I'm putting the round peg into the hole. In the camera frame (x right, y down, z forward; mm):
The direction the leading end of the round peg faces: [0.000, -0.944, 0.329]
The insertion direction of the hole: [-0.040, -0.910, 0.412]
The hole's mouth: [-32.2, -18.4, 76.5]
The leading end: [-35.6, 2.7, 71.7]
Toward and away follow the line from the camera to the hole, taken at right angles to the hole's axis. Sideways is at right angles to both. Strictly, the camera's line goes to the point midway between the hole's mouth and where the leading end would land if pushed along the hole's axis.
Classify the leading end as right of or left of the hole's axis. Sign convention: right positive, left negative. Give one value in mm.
-1.9
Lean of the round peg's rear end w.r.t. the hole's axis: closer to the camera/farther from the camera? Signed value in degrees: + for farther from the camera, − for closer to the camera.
+5.6
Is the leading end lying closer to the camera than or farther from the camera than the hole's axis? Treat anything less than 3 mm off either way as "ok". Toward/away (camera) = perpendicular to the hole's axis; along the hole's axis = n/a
Farther
